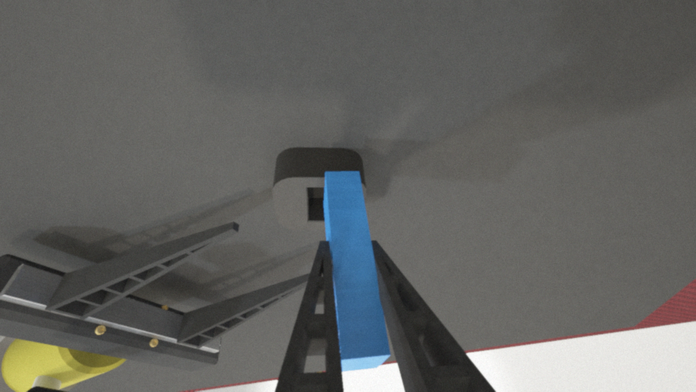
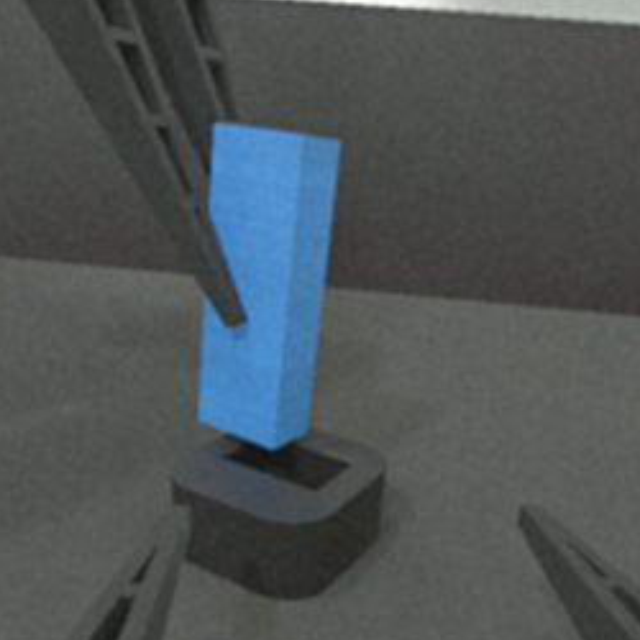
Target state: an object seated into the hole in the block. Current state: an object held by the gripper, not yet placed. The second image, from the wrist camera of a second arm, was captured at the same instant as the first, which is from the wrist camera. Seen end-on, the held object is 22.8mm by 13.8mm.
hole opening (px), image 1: (325, 205)
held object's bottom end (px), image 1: (340, 188)
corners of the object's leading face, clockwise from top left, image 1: (325, 171), (359, 171), (353, 203), (323, 204)
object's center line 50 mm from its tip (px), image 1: (354, 304)
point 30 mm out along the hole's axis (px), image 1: (326, 263)
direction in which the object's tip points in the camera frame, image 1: [-0.11, -0.80, 0.59]
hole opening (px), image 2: (287, 459)
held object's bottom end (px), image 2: (252, 426)
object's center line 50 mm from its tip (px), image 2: (270, 219)
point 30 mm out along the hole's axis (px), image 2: (292, 334)
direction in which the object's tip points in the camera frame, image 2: [-0.13, 0.92, 0.36]
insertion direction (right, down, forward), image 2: [-0.08, 0.92, 0.38]
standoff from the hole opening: 2.1 mm
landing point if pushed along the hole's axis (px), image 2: (252, 433)
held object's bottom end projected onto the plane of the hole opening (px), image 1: (340, 185)

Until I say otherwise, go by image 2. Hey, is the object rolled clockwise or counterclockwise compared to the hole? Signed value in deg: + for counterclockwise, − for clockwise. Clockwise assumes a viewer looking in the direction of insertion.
-1

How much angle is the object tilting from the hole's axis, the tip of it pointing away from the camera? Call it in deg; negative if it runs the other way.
-1

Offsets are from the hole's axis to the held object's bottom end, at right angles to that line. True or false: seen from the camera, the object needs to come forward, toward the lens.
True

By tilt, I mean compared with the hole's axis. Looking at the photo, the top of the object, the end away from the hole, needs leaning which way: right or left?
left

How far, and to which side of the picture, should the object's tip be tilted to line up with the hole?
3° to the right

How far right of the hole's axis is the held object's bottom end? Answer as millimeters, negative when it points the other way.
-8.6

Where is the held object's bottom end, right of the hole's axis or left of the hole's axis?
left
